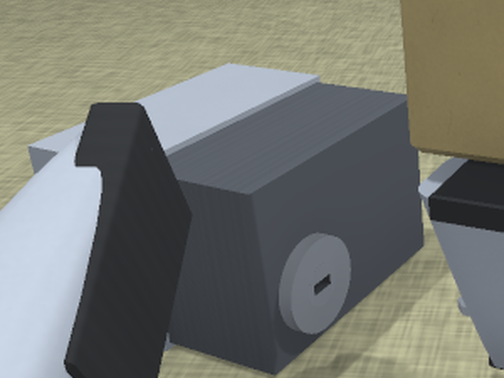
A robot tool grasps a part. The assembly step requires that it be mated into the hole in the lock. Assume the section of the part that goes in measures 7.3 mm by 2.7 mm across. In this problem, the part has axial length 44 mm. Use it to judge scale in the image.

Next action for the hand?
Swing the part's tail end 3 deg toward the top of the picture and 4 deg away from the viewer, pivoting on its tip. Move the part 4.9 mm toward the bottom of the picture and 2.5 mm toward the viewer. Then guide it straight in.
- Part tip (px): (459, 301)
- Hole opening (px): (322, 284)
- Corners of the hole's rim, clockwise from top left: (313, 286), (329, 273), (330, 283), (314, 296)
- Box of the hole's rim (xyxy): [313, 273, 330, 296]
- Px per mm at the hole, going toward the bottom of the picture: 3.4
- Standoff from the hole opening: 44.1 mm
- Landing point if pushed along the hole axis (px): (331, 269)
